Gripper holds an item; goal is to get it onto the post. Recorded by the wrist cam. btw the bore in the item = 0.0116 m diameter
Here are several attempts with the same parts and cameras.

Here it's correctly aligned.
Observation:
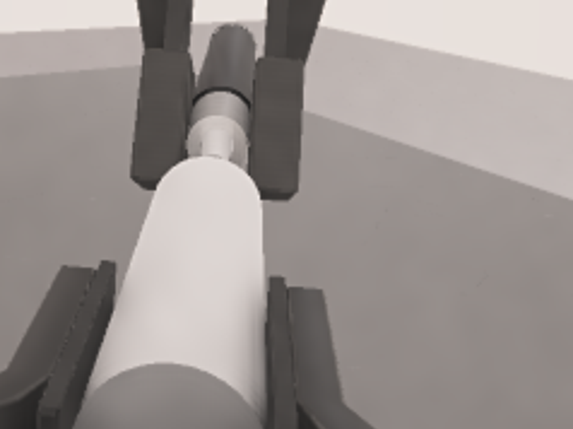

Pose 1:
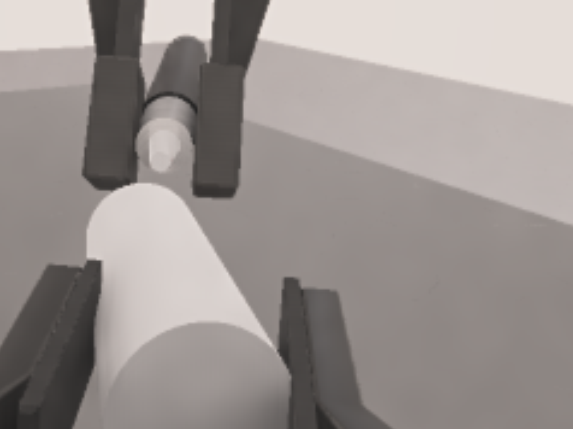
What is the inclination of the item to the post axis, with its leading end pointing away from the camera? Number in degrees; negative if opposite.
8
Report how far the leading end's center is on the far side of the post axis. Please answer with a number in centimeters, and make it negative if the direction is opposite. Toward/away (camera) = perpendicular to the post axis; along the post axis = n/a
0.16

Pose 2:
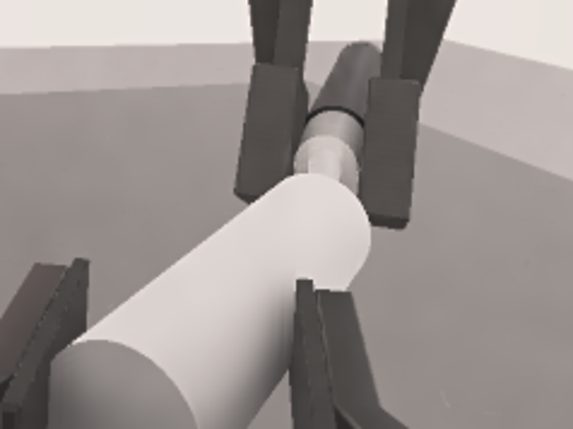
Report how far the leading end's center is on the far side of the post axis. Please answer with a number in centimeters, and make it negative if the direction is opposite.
-0.06

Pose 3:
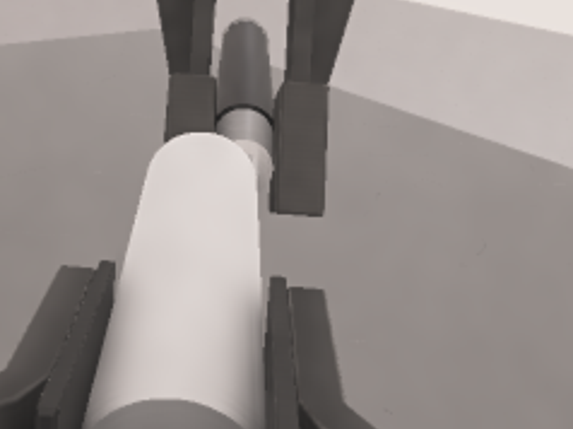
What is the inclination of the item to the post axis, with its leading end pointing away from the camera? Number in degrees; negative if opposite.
-4
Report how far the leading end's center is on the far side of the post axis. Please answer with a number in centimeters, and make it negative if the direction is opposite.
-0.91

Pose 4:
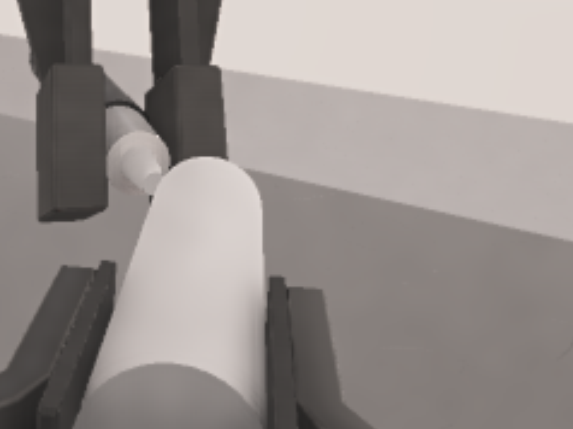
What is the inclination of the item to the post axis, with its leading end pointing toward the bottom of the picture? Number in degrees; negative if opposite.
-1
